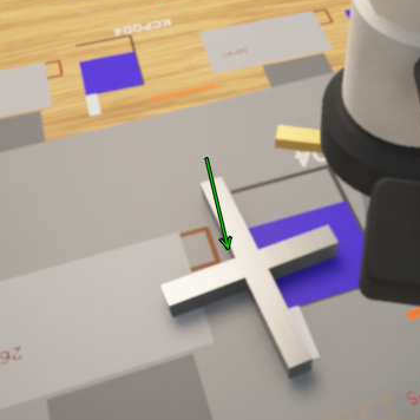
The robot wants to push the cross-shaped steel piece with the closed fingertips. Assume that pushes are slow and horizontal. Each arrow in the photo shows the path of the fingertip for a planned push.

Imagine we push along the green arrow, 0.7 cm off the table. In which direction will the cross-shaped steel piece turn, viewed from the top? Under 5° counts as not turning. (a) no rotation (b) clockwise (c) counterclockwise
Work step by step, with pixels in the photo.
The push goes from (206, 158) to (227, 247).
In the photo, it goes mostly down.
The center of mass is at (252, 270).
The push's line passes left of the center of mass.
Pushing down, left of the center of mass, turns it counterclockwise.
Answer: c
